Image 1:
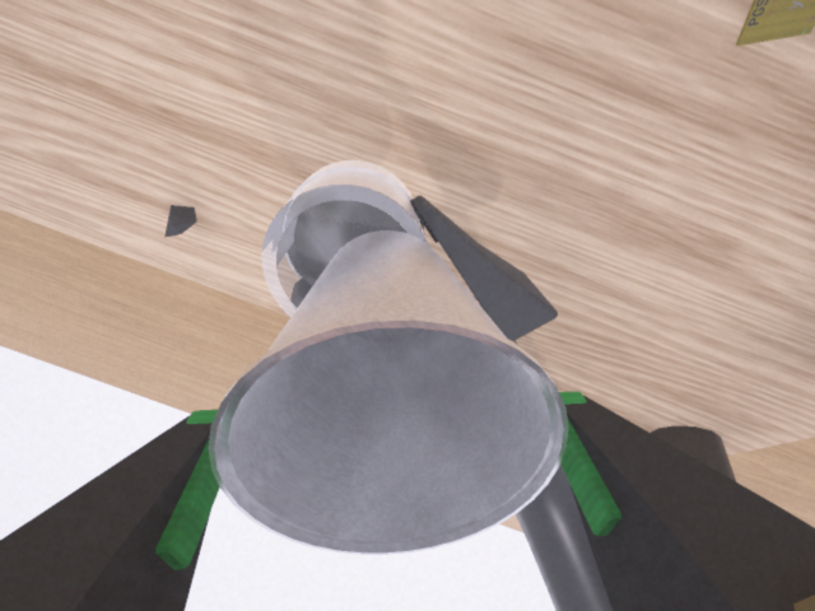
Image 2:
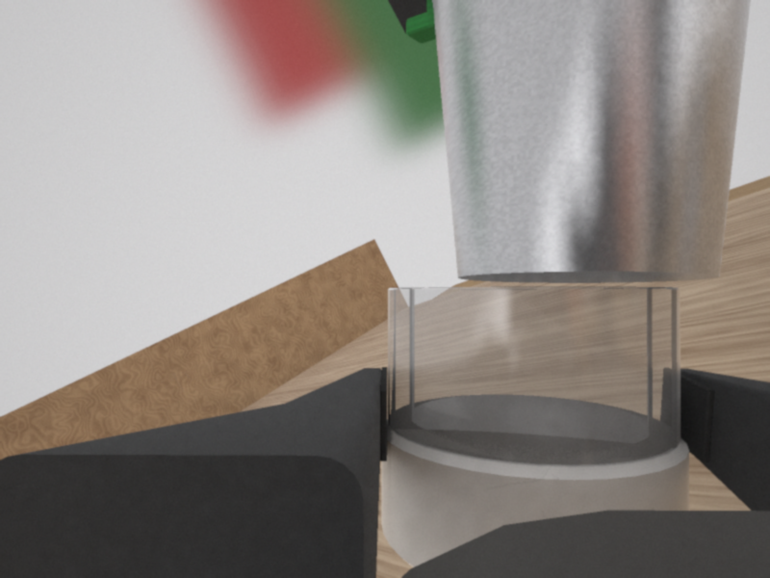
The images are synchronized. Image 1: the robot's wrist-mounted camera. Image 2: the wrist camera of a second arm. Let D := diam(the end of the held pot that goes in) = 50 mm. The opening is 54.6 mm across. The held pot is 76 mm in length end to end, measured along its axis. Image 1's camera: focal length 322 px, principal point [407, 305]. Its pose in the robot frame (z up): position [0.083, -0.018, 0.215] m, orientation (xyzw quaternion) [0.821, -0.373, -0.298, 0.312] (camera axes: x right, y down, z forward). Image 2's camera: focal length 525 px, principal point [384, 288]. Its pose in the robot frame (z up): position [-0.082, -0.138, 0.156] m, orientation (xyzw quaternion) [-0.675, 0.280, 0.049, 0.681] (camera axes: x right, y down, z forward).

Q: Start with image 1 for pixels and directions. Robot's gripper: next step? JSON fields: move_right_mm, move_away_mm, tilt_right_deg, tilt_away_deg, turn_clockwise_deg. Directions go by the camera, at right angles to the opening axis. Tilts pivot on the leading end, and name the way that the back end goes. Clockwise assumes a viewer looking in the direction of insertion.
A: {"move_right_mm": -15.6, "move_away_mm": -6.6, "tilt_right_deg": 0, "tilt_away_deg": 1, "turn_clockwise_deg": 0}
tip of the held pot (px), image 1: [387, 291]
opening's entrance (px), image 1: [348, 271]
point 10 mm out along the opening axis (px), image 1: [346, 283]
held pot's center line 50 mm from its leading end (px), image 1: [391, 376]
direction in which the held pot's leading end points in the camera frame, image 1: [-0.07, -0.49, 0.87]
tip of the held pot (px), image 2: [578, 278]
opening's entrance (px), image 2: [523, 288]
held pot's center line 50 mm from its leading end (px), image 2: [578, 42]
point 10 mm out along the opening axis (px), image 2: [523, 246]
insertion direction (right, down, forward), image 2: [0.00, 1.00, -0.01]
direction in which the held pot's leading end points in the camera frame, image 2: [-0.01, 1.00, -0.03]
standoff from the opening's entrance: 1.9 mm
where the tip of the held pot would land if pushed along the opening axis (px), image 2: [578, 287]
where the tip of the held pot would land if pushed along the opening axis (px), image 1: [387, 289]
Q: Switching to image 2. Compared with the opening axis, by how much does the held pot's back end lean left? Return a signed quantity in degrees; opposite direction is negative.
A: 0
